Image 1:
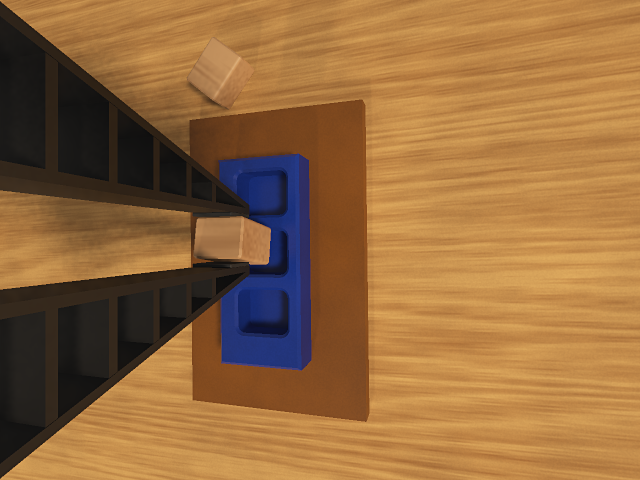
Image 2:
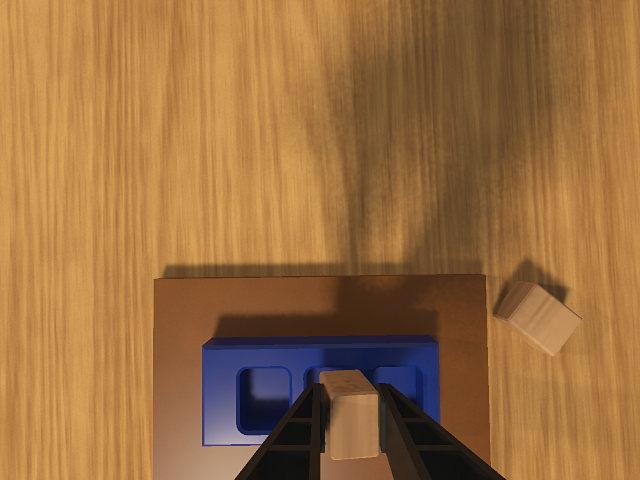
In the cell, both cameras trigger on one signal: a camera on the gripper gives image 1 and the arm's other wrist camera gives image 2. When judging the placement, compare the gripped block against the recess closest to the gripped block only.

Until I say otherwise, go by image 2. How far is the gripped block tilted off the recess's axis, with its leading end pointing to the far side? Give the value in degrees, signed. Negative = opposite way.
0
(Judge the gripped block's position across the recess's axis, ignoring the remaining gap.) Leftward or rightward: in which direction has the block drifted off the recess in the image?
Rightward
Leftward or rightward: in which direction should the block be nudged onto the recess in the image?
Leftward
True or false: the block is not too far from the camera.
True
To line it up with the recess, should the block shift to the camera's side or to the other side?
the other side
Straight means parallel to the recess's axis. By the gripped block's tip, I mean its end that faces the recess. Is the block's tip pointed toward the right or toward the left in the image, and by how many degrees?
Toward the left, 9°
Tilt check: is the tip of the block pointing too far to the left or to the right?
left
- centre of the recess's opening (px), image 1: (260, 252)
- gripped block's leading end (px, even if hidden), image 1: (249, 245)
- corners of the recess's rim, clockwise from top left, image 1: (235, 231), (285, 229), (286, 275), (236, 274)
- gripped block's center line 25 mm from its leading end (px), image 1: (219, 237)
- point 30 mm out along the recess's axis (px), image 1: (228, 255)
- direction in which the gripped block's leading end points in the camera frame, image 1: [0.30, 0.15, 0.94]
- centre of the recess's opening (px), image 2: (331, 399)
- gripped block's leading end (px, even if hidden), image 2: (340, 397)
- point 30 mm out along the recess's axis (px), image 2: (334, 433)
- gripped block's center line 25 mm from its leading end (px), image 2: (354, 423)
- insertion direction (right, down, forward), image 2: [0.00, 0.03, 1.00]
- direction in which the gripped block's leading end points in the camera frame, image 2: [-0.15, 0.05, 0.99]
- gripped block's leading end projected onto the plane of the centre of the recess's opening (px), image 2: (339, 392)
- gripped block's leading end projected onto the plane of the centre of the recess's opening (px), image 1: (254, 245)
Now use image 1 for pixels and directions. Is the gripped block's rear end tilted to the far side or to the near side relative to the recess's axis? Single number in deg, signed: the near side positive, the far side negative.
-1
